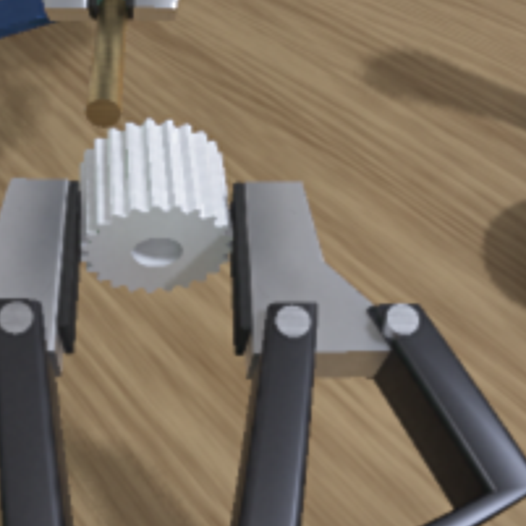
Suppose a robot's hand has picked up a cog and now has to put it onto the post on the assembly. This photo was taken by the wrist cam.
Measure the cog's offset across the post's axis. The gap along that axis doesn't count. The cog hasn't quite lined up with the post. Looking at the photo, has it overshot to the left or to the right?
It has overshot to the right.

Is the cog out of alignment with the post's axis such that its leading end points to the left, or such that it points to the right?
left

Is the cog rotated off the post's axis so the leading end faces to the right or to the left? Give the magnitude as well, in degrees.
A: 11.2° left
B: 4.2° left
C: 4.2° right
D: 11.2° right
B

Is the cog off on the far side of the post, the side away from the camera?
No

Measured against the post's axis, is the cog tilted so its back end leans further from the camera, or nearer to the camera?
further
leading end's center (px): [151, 168]
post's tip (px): [103, 113]
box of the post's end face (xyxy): [85, 98, 121, 127]
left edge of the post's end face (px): [85, 112]
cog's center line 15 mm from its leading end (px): [157, 243]
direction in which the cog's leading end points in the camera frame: [-0.06, -0.76, 0.65]
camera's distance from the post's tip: 14.4 cm
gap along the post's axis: 17 mm
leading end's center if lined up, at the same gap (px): [97, 173]
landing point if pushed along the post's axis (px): [151, 109]
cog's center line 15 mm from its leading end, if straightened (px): [150, 233]
